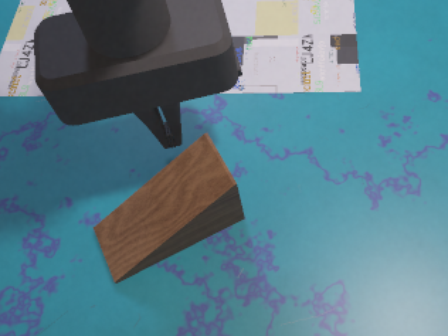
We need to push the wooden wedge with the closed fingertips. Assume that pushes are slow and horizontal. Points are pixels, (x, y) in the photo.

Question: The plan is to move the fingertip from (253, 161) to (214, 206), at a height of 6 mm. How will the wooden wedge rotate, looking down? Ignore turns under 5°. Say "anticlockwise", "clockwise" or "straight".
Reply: clockwise
